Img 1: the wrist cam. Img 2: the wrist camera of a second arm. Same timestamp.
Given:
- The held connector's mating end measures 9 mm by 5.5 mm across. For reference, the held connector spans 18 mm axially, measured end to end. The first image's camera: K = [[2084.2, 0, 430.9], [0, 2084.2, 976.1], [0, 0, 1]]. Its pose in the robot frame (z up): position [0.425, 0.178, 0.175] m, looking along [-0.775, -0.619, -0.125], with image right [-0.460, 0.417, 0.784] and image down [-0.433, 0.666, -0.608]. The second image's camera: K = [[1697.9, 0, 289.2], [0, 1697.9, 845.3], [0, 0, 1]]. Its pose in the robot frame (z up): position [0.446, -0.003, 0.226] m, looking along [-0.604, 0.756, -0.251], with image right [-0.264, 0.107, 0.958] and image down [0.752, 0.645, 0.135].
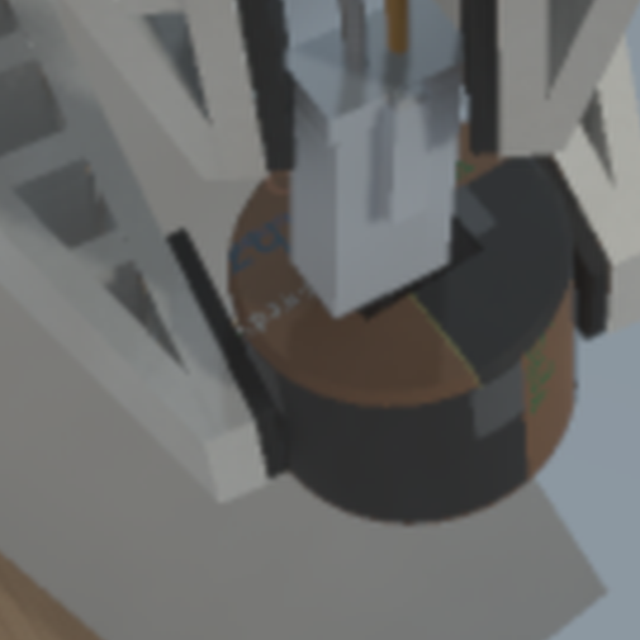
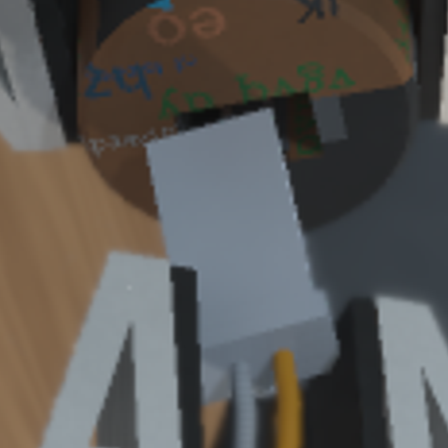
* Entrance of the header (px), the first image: [400, 254]
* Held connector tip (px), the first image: [369, 265]
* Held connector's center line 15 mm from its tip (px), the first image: [376, 96]
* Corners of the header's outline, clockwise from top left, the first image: [317, 260], [434, 189], [484, 249], [366, 321]
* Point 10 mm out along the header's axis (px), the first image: [385, 154]
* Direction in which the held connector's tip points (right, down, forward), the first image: [-0.05, 0.38, 0.93]
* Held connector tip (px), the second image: [215, 150]
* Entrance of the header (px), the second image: [249, 135]
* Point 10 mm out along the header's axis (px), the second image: [252, 249]
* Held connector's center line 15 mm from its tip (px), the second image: [252, 321]
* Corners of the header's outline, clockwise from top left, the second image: [171, 114], [308, 90], [324, 155], [193, 177]
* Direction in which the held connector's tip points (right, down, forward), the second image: [-0.18, -0.92, 0.35]
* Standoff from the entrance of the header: 0.8 mm
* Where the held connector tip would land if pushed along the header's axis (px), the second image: [215, 141]
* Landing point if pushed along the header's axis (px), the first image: [371, 273]
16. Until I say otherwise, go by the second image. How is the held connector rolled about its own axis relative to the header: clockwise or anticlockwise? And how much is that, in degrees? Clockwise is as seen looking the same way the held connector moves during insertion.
Clockwise, 0.4°
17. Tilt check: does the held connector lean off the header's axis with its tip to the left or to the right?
Left
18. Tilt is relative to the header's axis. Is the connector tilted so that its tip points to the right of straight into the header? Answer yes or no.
no
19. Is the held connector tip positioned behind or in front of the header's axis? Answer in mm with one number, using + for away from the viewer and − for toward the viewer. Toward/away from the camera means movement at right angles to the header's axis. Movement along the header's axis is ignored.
0.5
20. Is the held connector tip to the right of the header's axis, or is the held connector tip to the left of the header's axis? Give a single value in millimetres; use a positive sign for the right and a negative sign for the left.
-2.4
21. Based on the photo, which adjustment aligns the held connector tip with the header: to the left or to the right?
Right
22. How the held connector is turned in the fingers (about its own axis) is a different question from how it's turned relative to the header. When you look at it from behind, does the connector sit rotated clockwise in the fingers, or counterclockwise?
counterclockwise
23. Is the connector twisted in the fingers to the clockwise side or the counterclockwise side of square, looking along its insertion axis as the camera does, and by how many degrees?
the counterclockwise side, 29.6 degrees
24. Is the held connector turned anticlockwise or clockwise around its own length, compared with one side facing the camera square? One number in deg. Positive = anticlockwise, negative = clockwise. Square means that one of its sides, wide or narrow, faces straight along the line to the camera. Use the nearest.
3.9
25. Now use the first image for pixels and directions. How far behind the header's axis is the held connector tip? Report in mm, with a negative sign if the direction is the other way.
-1.1
